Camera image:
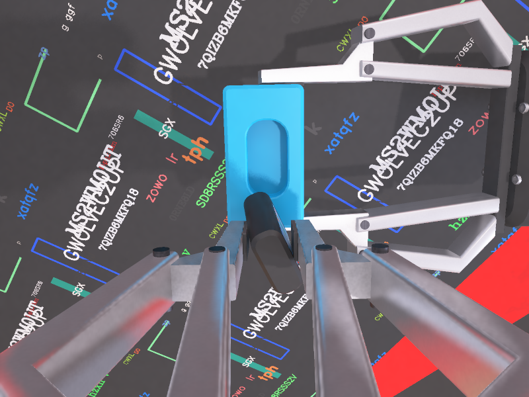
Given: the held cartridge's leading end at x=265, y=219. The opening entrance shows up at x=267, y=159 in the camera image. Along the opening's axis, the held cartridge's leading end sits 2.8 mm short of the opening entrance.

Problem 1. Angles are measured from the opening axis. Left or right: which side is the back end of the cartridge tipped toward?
Right

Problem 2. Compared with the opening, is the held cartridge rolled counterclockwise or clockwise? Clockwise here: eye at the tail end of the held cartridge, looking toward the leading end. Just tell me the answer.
Counterclockwise

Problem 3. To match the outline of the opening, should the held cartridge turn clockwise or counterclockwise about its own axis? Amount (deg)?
Clockwise, 24°

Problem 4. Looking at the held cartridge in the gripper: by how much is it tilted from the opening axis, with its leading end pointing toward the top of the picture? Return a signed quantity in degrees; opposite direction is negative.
11

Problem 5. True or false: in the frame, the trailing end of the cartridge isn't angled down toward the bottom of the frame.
False

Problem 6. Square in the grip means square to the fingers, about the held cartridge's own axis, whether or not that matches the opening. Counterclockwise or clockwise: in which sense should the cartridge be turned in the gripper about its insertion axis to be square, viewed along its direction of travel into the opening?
Clockwise

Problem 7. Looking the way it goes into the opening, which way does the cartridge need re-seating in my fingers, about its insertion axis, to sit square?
Clockwise

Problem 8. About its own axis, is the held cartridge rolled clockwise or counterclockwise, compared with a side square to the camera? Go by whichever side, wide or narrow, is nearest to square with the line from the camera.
Counterclockwise

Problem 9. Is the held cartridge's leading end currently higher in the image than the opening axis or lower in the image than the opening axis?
Lower

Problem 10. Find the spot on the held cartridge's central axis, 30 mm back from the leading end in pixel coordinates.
x=276, y=257

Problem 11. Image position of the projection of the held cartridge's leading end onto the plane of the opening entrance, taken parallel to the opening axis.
x=265, y=217

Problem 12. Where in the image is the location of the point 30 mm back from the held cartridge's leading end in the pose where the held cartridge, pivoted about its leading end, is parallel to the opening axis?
x=265, y=241
